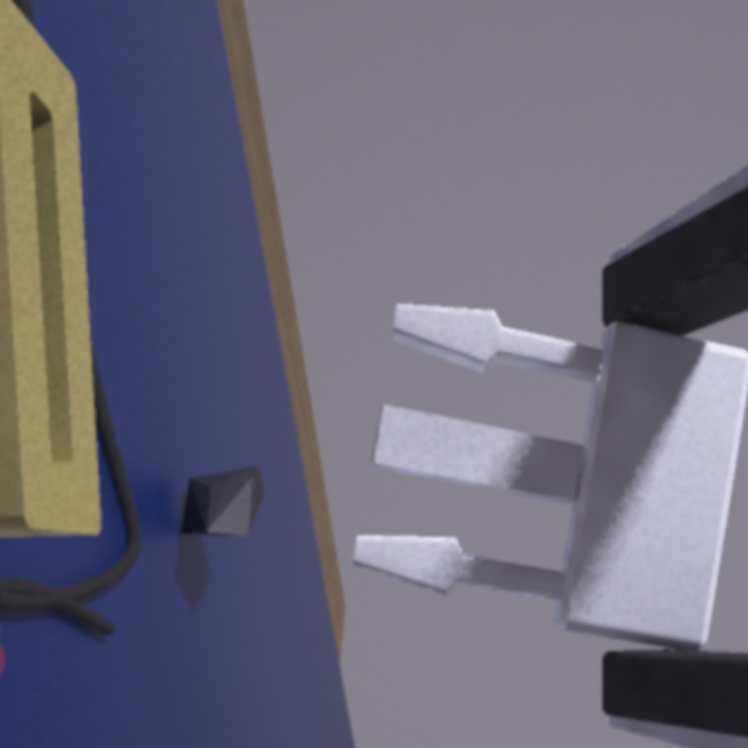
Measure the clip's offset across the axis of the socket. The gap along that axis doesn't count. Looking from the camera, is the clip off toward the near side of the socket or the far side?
Far side
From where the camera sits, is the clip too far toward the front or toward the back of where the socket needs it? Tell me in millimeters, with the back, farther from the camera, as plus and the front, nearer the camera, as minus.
+13 mm
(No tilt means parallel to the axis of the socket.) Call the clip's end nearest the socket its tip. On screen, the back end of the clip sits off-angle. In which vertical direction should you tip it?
Up
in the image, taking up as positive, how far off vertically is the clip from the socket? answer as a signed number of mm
-17 mm
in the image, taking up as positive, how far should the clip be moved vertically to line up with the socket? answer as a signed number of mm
+17 mm
